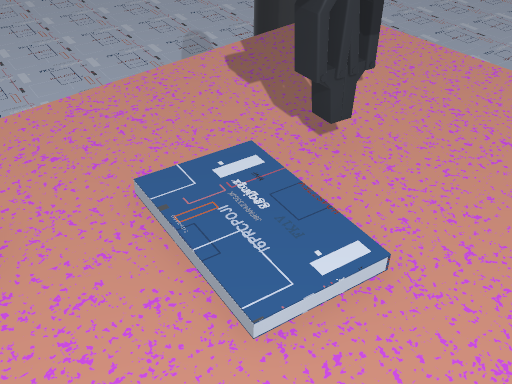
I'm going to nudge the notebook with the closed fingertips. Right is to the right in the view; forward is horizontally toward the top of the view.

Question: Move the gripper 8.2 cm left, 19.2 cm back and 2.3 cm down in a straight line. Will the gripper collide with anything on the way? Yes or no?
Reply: Yes
